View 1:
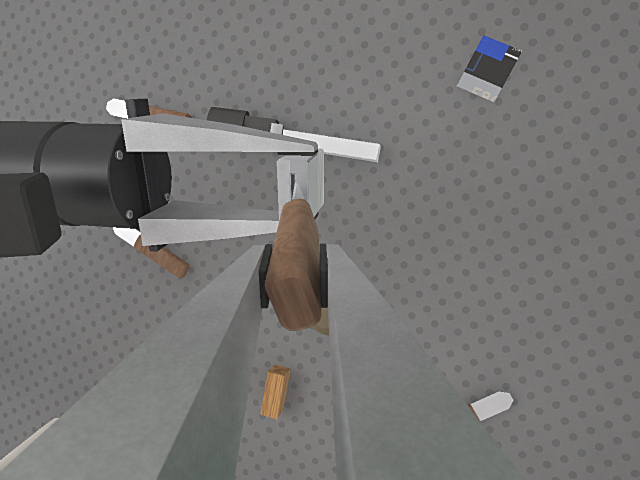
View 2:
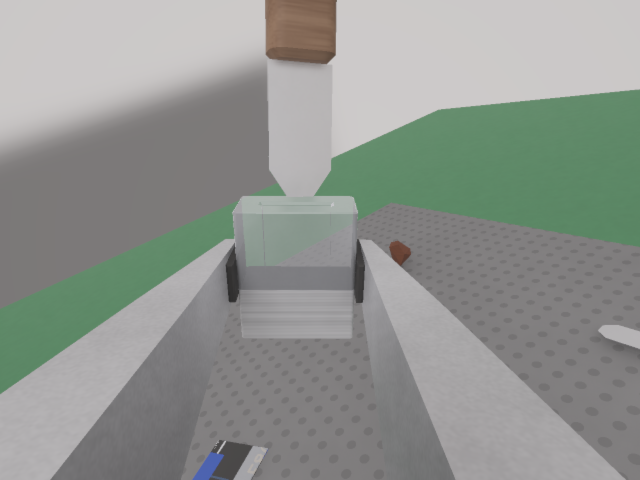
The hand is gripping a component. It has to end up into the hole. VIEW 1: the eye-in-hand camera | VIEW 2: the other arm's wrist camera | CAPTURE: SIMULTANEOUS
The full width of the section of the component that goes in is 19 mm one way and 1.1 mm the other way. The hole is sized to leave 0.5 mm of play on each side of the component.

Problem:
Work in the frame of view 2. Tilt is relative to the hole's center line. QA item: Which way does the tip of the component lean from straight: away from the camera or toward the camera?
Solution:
The tip leans 13° toward the camera.
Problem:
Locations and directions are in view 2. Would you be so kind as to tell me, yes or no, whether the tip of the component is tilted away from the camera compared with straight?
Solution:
No
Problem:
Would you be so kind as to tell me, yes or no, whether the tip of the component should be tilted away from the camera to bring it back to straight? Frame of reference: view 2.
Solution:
Yes
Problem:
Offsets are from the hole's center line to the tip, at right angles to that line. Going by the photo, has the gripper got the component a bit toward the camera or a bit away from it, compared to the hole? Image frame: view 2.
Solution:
A bit away from the camera, 5 mm.
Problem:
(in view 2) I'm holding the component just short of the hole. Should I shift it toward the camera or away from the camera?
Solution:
I should shift it toward the camera.
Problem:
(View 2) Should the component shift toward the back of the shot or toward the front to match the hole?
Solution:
Toward the front
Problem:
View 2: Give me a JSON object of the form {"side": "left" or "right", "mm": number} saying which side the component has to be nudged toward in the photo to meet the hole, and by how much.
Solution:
{"side": "left", "mm": 1}
